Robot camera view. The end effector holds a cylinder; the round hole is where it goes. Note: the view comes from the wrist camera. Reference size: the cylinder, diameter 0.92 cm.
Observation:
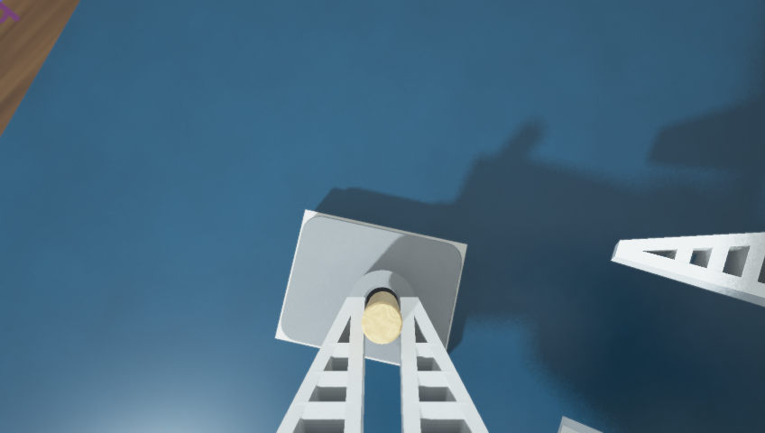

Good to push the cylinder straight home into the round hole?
Yes. It's lined up and straight, so guide it straight in.
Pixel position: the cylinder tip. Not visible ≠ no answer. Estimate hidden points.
x=382, y=306
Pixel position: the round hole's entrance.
x=382, y=304
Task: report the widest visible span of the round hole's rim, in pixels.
34
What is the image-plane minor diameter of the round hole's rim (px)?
33
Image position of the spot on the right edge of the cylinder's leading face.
x=396, y=306
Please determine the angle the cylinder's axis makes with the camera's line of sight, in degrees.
5
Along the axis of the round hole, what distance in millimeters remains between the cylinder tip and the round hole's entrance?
Unclear when looking along the axis: probably 0 to 12 mm. A look from the side would help.
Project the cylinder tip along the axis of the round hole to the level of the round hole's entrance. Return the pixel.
x=382, y=304
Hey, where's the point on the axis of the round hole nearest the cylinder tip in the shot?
x=382, y=306
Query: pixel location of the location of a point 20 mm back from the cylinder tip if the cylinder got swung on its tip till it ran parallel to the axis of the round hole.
x=382, y=313
